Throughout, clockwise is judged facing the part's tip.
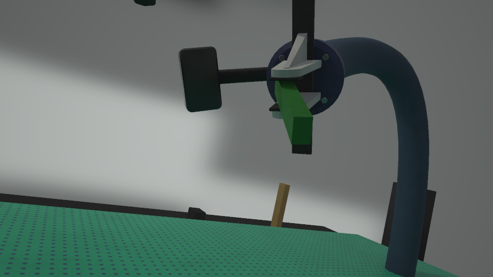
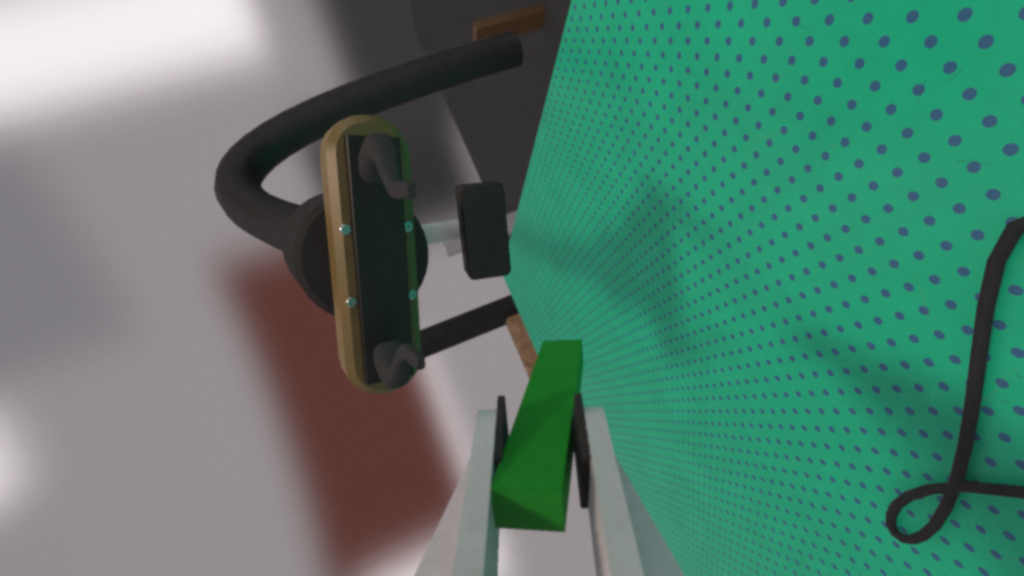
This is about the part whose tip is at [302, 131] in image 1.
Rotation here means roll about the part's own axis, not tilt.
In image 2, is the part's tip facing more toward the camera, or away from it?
away
